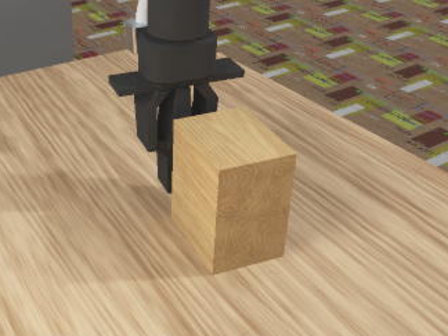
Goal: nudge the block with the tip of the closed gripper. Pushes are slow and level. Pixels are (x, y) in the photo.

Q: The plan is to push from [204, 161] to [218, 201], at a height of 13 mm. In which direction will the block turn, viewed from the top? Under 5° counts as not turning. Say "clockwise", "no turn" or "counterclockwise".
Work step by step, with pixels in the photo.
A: In the photo, it goes mostly down.
The center of mass is at [228, 187]. Projected to the push's height, it's at [225, 220].
The push's line passes through the center of mass.
Pushing down, through the center of mass, slides it with almost no turn.
Answer: no turn
